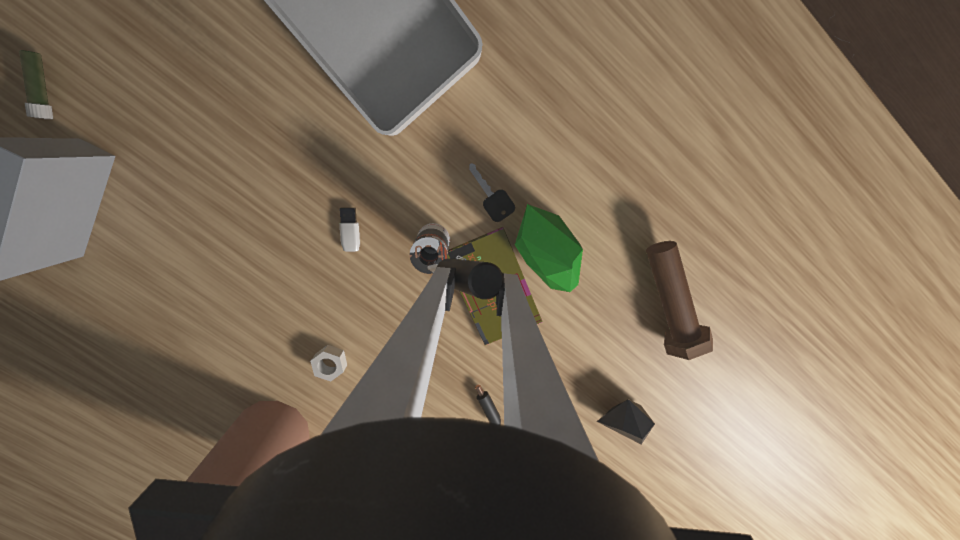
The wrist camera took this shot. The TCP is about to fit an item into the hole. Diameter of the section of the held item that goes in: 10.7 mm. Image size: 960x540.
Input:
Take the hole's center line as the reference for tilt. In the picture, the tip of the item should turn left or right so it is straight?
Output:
right

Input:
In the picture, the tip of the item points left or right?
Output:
left

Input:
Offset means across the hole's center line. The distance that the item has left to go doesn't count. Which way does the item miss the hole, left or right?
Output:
right

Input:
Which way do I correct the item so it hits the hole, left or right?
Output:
left

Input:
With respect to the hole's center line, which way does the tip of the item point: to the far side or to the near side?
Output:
far side

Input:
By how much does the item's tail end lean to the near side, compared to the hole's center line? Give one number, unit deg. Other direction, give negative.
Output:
17
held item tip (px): (429, 267)
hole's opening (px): (428, 255)
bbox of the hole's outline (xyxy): [418, 246, 438, 265]
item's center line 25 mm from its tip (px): (437, 269)
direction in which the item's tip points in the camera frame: [-0.31, -0.05, 0.95]
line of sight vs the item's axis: 11 deg

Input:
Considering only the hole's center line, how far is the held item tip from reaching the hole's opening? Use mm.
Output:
Can't tell exactly at this size: roughly 13 to 44 mm. A closer look would settle it.
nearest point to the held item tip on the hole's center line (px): (425, 267)
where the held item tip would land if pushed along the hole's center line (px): (432, 255)
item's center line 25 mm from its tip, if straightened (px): (425, 279)
